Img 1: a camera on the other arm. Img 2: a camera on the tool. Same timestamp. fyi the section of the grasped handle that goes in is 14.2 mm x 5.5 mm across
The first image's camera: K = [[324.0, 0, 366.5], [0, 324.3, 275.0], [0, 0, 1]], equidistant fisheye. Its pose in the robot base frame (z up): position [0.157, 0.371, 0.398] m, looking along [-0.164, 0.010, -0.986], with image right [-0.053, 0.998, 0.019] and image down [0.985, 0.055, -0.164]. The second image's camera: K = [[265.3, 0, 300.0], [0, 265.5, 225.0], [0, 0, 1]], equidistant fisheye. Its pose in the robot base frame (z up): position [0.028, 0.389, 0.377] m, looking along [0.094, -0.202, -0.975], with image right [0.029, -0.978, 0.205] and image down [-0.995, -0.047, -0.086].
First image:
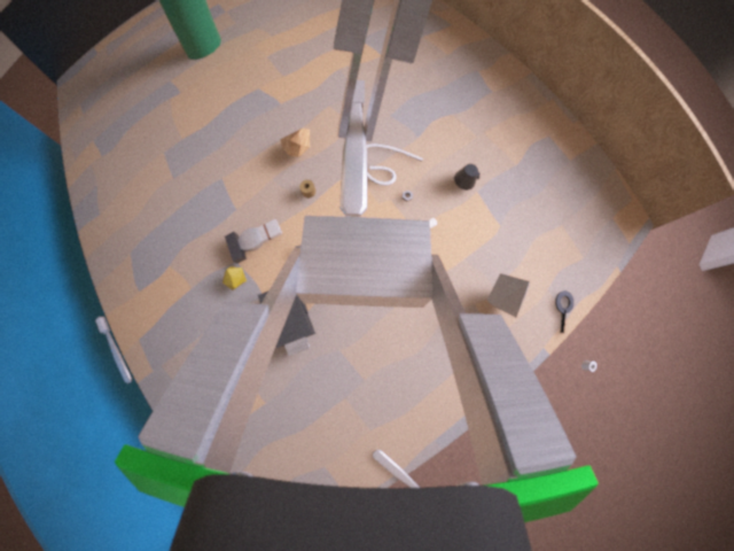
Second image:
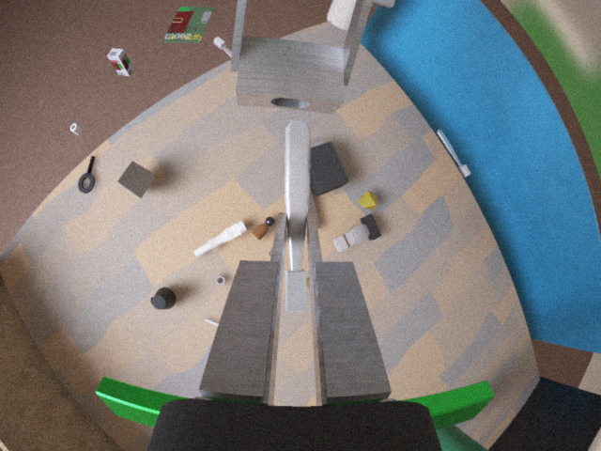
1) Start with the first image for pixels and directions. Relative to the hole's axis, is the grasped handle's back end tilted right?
no
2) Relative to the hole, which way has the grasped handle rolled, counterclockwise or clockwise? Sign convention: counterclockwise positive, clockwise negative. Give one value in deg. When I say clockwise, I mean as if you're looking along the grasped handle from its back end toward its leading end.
0
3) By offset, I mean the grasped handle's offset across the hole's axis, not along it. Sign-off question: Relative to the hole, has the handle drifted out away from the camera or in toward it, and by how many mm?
Out away from the camera, 5.0 mm
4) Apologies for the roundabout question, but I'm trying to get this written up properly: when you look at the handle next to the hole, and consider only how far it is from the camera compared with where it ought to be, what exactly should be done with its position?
Move it closer to the camera
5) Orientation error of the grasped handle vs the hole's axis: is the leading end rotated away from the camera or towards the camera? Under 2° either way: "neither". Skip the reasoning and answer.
neither
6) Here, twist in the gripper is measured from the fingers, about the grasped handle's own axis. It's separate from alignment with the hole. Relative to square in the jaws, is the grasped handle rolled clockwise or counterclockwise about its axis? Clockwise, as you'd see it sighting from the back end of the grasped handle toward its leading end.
clockwise
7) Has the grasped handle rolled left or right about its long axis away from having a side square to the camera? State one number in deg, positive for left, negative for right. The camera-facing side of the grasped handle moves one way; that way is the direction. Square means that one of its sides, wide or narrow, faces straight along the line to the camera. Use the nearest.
1
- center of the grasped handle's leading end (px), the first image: (353, 215)
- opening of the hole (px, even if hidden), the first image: (364, 226)
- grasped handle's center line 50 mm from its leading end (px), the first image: (355, 142)
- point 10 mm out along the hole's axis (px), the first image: (365, 208)
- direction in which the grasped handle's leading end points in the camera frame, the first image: [0.00, 0.95, -0.32]
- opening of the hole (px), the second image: (289, 103)
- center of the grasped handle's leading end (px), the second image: (298, 121)
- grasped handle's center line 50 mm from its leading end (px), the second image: (296, 208)
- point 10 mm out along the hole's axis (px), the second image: (288, 119)
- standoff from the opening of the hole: 8.8 mm
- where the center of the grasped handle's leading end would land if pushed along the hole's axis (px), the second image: (298, 107)
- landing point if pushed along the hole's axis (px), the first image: (352, 230)
